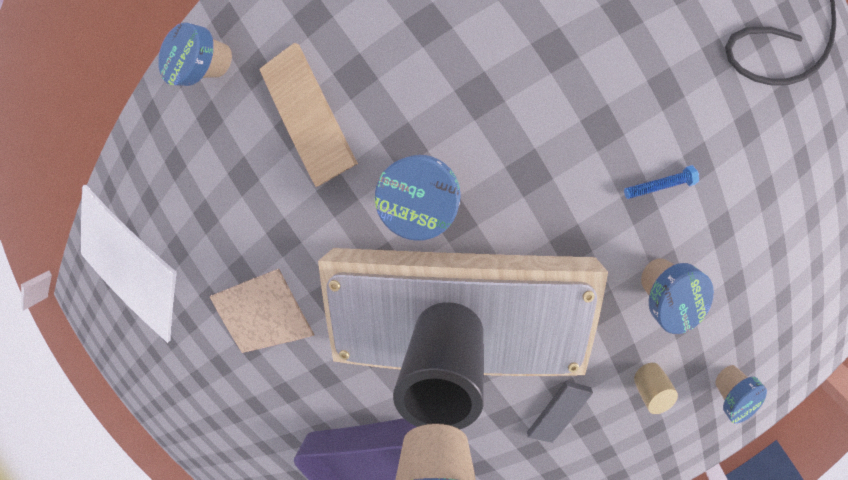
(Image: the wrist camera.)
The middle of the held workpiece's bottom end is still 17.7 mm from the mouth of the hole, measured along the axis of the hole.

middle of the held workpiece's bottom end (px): (435, 442)
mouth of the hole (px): (437, 403)
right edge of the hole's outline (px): (471, 408)
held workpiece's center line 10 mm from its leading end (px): (435, 466)
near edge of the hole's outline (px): (441, 379)
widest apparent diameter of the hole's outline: 68 px
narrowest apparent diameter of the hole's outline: 47 px
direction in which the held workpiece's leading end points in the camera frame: [0.00, -0.36, 0.93]
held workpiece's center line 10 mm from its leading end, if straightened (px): (431, 465)
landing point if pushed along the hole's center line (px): (441, 407)
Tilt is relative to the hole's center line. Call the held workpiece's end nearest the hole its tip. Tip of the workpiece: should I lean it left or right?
Right.
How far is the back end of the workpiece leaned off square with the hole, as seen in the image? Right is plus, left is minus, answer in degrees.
7.1°
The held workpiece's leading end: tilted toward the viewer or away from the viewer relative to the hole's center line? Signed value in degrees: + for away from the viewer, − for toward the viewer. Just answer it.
-3.6
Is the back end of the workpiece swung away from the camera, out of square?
Yes
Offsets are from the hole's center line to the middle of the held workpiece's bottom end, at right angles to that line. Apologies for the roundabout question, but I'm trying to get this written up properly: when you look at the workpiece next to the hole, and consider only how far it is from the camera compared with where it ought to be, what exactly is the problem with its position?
It's too far from the camera
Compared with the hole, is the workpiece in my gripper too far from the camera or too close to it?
It's too far from the camera.
